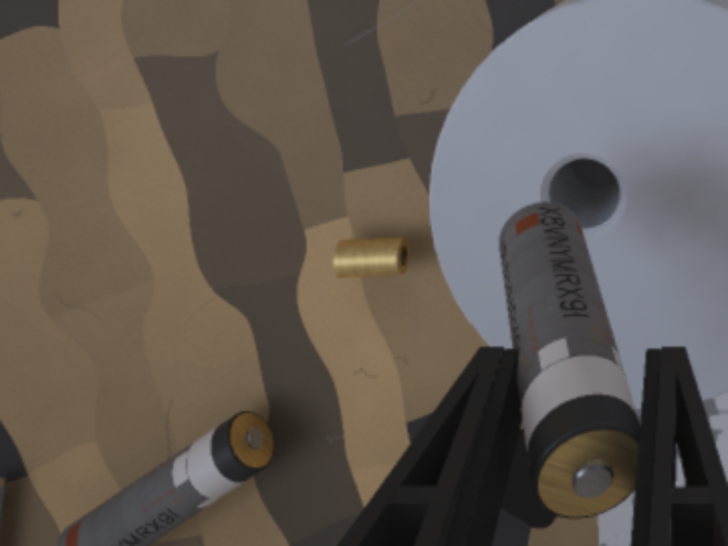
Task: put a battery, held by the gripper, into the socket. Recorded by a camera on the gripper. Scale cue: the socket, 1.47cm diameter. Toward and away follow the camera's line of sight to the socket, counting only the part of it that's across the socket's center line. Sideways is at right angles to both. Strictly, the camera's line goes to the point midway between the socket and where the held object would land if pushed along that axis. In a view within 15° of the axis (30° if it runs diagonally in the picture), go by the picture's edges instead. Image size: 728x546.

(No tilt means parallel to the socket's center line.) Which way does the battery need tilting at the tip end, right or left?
Right

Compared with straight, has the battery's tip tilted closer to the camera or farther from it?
Closer to the camera.

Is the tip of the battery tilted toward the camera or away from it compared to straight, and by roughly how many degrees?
Toward the camera, 6°

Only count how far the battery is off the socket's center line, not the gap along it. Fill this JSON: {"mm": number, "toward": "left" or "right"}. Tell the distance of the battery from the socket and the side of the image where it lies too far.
{"mm": 4.3, "toward": "left"}

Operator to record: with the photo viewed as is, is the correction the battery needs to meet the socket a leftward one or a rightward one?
Rightward

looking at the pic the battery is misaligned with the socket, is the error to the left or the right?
to the left
